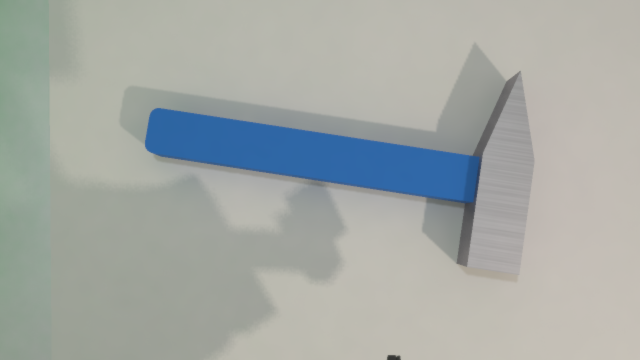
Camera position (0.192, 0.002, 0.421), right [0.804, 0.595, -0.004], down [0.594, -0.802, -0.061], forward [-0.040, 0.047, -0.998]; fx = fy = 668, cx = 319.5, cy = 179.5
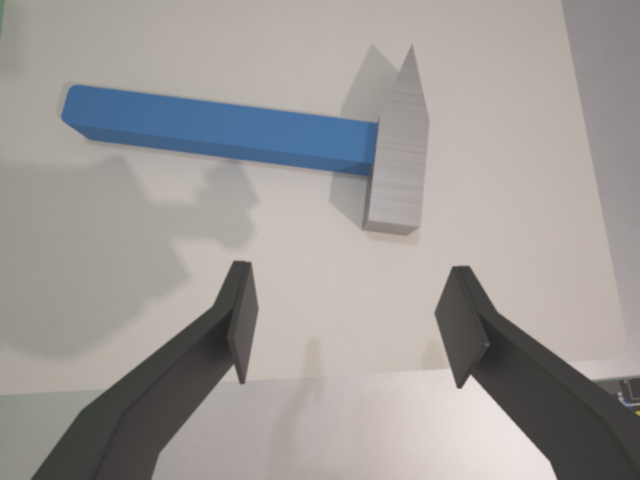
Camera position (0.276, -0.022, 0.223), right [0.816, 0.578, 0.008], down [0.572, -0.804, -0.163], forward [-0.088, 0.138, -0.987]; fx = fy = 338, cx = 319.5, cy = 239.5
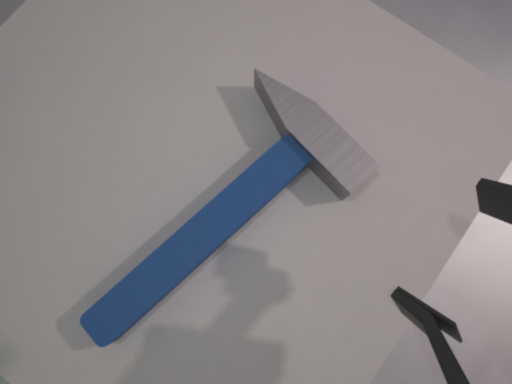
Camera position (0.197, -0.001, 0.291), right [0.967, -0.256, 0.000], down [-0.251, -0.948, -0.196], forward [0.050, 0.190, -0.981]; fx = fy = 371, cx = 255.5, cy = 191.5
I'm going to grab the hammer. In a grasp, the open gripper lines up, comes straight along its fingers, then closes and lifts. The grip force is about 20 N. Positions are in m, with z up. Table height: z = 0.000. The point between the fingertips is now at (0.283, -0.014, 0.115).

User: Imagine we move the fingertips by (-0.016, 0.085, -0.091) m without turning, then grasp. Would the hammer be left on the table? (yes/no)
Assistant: no

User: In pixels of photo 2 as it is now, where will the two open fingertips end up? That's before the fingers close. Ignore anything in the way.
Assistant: (343, 163) and (438, 165)

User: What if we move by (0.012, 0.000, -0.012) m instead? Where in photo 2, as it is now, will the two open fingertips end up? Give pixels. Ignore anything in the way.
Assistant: (289, 307) and (458, 311)

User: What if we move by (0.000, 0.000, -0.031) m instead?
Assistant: (269, 288) and (414, 291)

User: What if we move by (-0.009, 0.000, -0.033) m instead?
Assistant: (251, 275) and (394, 278)

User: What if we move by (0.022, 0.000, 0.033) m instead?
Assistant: (309, 341) and (586, 348)

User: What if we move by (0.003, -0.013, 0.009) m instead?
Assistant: (229, 329) and (437, 334)

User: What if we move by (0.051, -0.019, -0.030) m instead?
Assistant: (347, 407) and (501, 410)

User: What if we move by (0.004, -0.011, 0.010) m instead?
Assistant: (236, 323) and (445, 328)

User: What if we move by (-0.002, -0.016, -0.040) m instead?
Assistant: (246, 316) and (384, 319)
